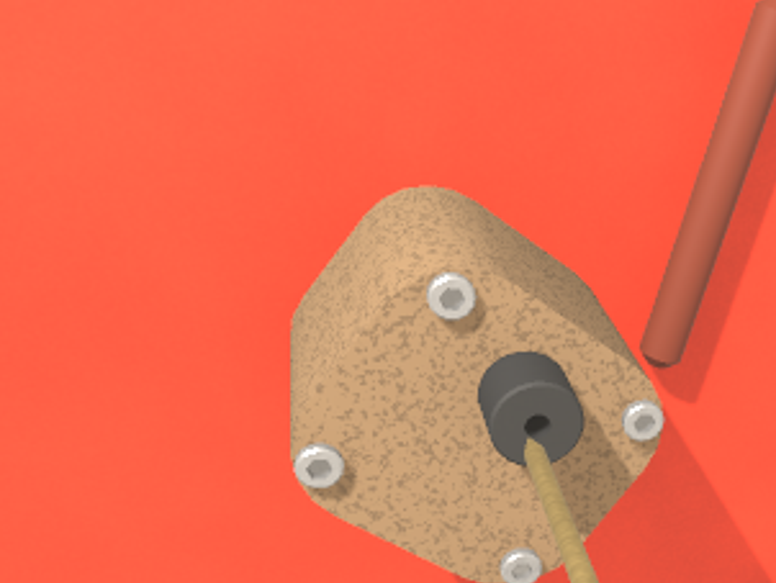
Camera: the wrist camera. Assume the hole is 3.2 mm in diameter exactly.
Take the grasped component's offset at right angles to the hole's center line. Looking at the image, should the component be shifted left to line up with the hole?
No

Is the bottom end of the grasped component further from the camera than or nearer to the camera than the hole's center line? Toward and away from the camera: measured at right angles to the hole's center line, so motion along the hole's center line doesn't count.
nearer

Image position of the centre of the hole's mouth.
(537, 426)

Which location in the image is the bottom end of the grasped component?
(528, 439)

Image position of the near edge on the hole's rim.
(533, 415)

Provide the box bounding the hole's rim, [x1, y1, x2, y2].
[524, 414, 551, 438]

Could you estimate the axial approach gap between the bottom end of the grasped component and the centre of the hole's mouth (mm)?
6

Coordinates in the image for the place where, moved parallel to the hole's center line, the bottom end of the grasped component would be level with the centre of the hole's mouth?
(520, 417)
